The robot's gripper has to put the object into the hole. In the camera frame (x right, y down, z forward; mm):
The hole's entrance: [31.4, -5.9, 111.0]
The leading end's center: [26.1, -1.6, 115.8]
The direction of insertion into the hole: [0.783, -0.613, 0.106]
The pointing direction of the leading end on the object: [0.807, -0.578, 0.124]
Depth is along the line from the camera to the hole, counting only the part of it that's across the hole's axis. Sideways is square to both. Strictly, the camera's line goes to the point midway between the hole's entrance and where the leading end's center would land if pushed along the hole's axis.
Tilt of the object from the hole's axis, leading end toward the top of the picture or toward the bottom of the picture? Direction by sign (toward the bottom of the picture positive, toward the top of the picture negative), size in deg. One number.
2.3
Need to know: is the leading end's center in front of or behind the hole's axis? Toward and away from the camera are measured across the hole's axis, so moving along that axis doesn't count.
behind
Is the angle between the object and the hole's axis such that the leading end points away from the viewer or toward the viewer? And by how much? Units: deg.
away, 1.4 degrees
